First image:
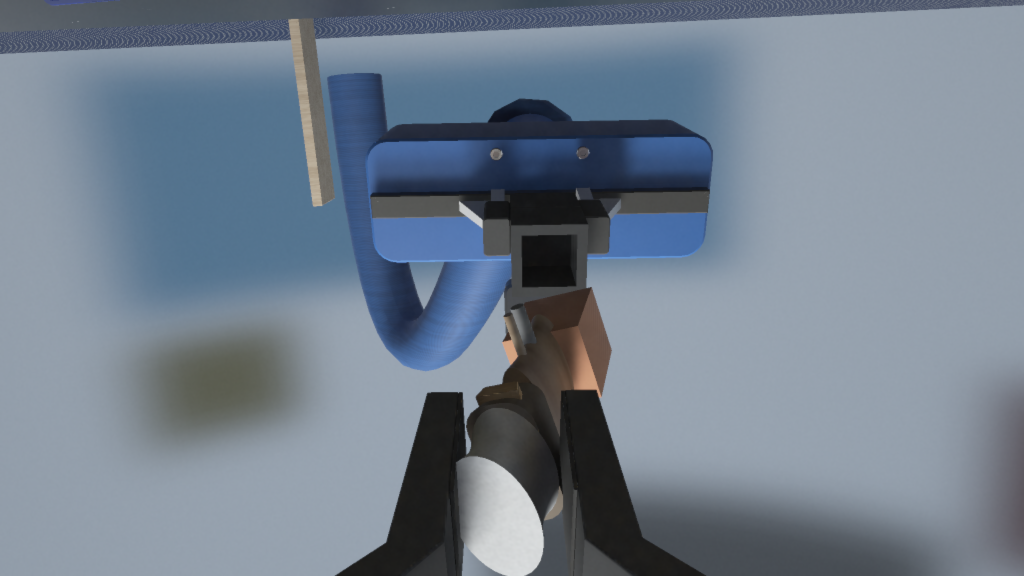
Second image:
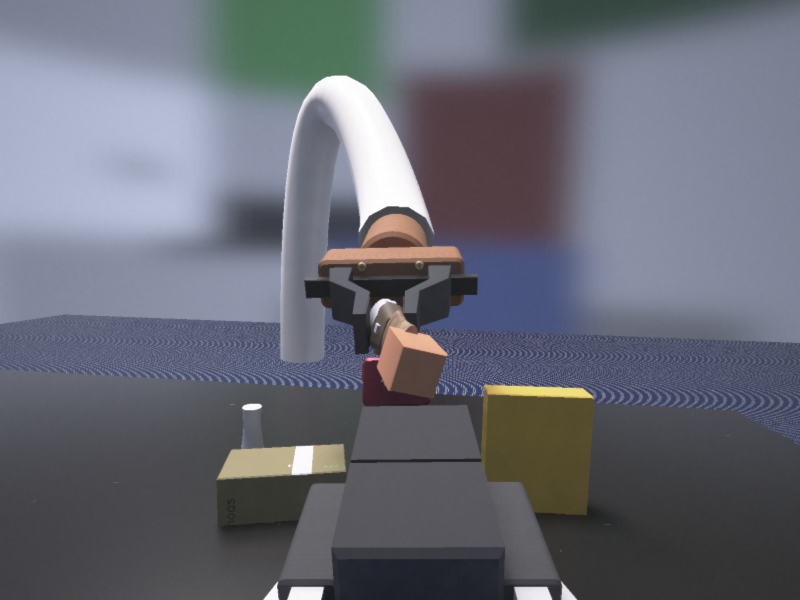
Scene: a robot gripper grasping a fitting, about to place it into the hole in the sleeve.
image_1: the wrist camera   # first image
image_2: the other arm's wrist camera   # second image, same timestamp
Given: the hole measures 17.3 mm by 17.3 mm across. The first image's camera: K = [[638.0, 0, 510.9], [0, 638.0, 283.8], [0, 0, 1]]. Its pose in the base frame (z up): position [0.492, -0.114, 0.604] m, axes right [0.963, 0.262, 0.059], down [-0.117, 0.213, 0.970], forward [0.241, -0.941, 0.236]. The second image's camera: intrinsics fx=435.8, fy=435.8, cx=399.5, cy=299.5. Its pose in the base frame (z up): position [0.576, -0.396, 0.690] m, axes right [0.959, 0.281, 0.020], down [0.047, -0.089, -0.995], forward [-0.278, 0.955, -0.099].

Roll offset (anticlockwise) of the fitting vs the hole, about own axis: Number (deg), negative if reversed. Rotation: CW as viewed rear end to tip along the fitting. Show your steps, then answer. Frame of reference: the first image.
Across its tip, its midline runs from [538, 331] to [600, 318]
Matched to the hole, that would run from [536, 321] to [602, 327]
So it's rolled about 19° anticlockwise
Answer: 19
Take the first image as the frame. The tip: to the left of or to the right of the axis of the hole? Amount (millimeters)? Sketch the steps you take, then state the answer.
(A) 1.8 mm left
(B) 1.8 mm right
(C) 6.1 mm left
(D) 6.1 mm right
Tip at [568, 324], hole at [549, 261]
Gap along the axis ≈ 48.3 mm
Pushed straight in, it lands at [554, 258]
Its miss has a component of 5.7 px to the right
Scale that way ≈ 3.2 px/mm
Offset = 5.7 / 3.2 = 1.8 mm
Answer: B
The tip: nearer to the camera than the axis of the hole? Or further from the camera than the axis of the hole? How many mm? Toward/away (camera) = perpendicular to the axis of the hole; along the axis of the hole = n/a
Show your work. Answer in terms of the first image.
Tip at [568, 324], hole at [549, 261]
Gap along the axis ≈ 48.3 mm
Pushed straight in, it lands at [554, 258]
Its miss has a component of 1.6 px nearer to the camera
Scale that way ≈ 3.0 px/mm
Offset = 1.6 / 3.0 = 0.5 mm
Answer: nearer, 0.5 mm
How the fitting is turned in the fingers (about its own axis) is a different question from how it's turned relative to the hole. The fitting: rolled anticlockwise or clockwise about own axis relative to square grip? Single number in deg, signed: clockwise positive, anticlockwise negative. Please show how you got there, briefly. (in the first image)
Across its tip, its midline runs from [538, 331] to [600, 318]
Square in the fingers, that would run from [536, 321] to [602, 327]
So it's rolled about 19° anticlockwise
Answer: -19
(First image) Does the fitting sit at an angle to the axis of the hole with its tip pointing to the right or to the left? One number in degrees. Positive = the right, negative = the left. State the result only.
14
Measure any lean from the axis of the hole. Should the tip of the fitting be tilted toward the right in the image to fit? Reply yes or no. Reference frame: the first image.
no
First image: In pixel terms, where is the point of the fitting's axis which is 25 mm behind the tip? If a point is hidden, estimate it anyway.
[549, 375]
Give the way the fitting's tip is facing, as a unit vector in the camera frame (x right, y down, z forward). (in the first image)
[0.24, -0.36, 0.90]
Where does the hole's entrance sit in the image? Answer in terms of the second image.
[415, 452]
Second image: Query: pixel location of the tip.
[418, 373]
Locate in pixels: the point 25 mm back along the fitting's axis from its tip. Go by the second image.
[401, 349]
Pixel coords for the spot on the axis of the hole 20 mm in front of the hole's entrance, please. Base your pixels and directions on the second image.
[414, 410]
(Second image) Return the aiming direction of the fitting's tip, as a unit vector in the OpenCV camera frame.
[0.23, 0.22, -0.95]
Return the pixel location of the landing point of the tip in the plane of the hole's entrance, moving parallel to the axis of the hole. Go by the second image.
[422, 455]
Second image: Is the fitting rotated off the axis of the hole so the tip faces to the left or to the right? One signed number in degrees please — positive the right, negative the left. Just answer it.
14
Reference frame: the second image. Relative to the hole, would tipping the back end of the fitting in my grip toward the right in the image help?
Yes
